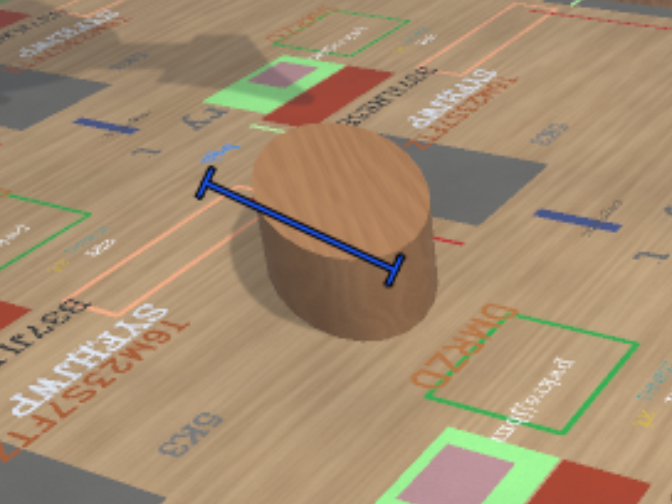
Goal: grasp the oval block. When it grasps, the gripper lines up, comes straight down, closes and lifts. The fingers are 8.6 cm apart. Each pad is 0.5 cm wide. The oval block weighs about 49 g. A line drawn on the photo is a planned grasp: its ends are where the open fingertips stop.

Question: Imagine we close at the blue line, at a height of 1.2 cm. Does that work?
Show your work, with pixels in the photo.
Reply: Open fingertips: (205, 182) and (394, 270)
Way in: a finger hits the oval block at (388, 235).
Answer: No
